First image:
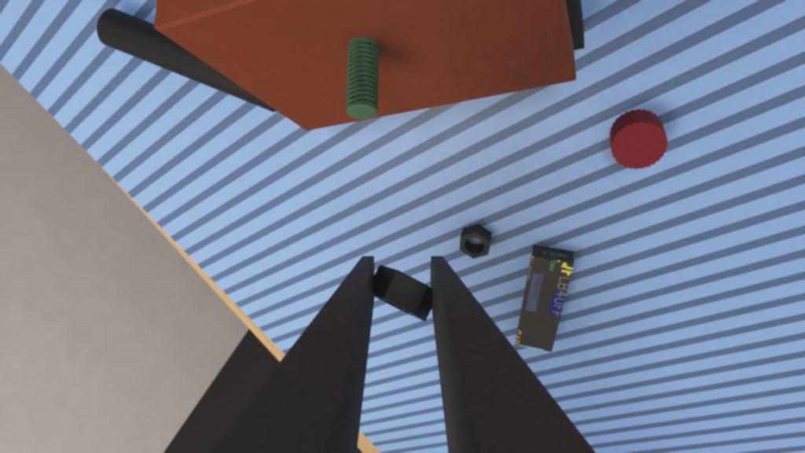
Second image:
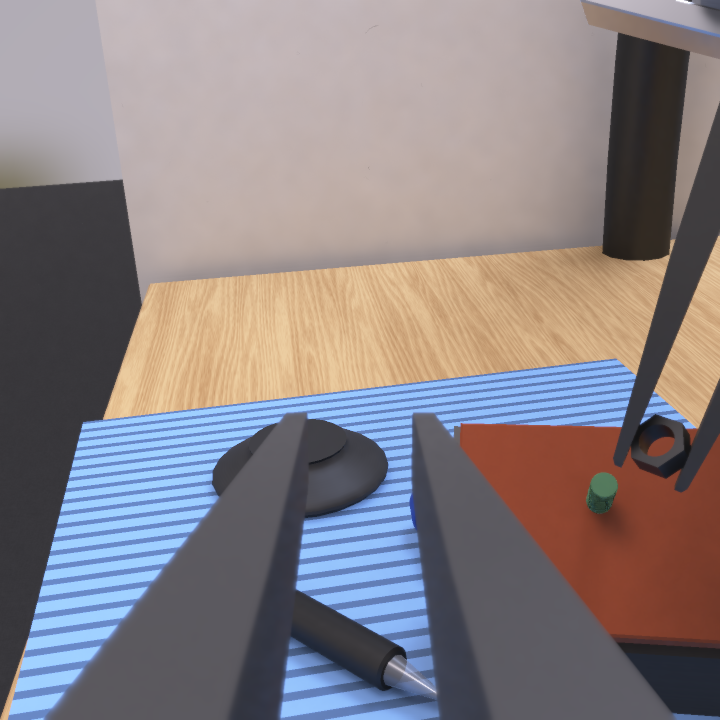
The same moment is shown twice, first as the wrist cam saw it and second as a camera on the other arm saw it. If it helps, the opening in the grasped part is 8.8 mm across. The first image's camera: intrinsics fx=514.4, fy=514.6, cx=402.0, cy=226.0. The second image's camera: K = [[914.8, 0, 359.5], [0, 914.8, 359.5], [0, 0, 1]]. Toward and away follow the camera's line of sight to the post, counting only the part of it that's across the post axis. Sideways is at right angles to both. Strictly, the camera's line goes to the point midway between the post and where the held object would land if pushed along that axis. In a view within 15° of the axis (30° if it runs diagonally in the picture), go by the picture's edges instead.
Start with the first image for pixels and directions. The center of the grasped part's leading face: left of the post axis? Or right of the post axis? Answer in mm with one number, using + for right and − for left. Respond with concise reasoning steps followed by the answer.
Leading end at x=409, y=279, post at x=362, y=113
Gap along the axis ≈ 41.0 mm
Pushed straight on, it lands at x=408, y=111
Its miss has a component of 46.6 px right
Scale that way ≈ 4.1 px/mm
Offset = 46.6 / 4.1 = 11.4 mm
Answer: 11.4

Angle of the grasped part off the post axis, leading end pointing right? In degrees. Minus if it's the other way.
26

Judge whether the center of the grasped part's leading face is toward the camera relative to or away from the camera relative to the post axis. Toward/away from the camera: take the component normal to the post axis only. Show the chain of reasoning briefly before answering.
The first image: leading end at x=409, y=279, post at x=362, y=113
The second image: leading end at x=665, y=452, post at x=604, y=484
Let g be the gap along the axis, d the offset away from the first image's camera, and s the offset to the right in the first image
s ≈ 11.4 mm
In the first image it looks 36.1 mm out along the axis: 0.9 g + 0.43 d - 0.02 s = 36.1
In the second image it looks 12.4 mm out along the axis: 0.3 g - 0.95 d - 0.11 s = 12.4
Solving: g = 41.0 mm, d = -1.4 mm
Answer: Toward
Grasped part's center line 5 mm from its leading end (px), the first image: x=399, y=299
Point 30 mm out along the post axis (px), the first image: x=359, y=232
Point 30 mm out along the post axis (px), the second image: x=614, y=452
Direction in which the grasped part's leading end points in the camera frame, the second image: [0.53, 0.51, 0.67]
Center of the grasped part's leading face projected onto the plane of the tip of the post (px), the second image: x=643, y=497
